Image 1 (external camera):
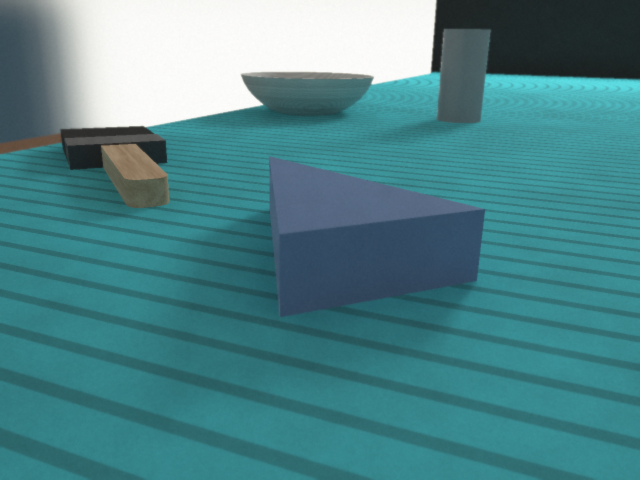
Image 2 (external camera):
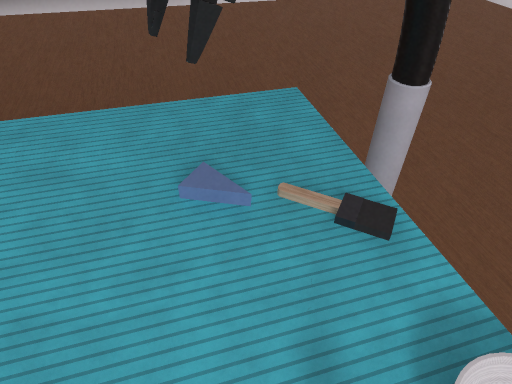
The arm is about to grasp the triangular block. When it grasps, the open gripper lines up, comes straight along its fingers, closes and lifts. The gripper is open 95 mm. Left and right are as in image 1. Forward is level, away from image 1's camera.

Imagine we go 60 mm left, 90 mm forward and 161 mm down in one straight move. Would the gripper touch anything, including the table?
No.
